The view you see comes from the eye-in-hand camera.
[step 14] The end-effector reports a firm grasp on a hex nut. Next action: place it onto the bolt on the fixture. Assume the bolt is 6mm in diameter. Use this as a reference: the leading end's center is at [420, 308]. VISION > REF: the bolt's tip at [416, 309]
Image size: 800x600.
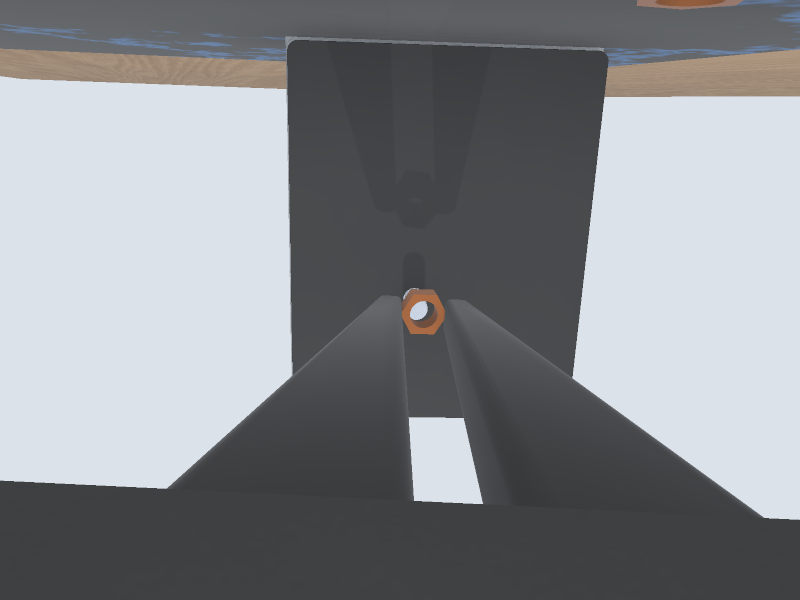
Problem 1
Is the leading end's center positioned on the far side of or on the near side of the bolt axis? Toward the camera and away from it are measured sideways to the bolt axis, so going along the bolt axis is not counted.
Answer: near side

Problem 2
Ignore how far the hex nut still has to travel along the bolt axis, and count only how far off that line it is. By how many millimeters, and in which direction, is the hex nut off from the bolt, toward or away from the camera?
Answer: 3.3 mm toward the camera

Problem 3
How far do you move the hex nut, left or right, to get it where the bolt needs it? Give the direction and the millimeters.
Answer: 1.1 mm left

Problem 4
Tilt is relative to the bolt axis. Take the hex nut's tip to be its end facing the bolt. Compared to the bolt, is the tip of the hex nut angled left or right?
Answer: Left.

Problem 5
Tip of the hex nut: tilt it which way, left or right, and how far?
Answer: 5° to the right

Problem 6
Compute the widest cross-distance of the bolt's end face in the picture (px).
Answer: 22

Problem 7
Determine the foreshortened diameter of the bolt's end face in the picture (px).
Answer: 21

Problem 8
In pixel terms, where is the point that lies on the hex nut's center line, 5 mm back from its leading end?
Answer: [423, 314]

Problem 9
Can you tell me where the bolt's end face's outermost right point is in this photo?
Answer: [427, 307]

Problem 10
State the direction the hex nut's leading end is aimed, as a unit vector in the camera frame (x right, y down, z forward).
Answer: [-0.12, -0.27, 0.95]

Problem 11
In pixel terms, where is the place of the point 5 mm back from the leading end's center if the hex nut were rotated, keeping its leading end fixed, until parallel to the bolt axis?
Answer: [422, 314]
